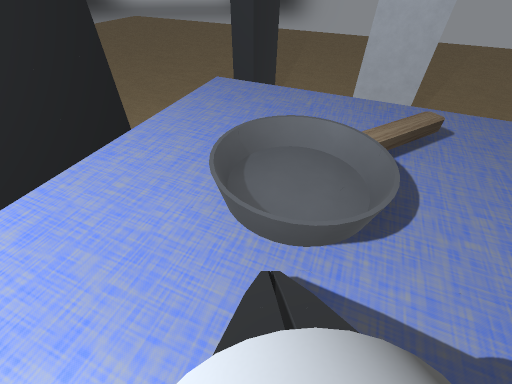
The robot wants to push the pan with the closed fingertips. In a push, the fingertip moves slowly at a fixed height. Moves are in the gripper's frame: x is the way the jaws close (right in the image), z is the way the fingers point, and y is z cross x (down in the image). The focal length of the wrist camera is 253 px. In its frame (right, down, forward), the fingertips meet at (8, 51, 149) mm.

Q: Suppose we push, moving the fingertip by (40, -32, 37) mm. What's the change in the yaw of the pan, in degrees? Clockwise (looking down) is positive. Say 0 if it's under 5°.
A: -12
